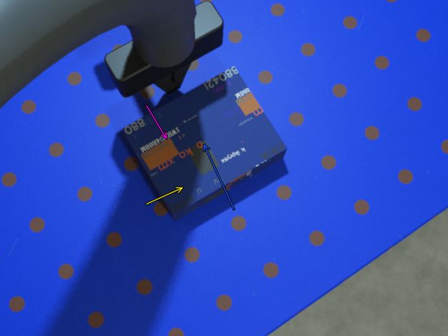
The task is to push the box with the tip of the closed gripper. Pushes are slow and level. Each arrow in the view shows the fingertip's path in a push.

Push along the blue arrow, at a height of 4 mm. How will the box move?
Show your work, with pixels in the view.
The push goes from (233, 209) to (204, 144).
In the view, it goes mostly up.
The center of mass is at (204, 143). Projected to the push's height, it's at (205, 147).
The push's line passes through the center of mass.
Pushing up, through the center of mass, slides it with almost no turn.
Answer: It slides along with almost no turn.
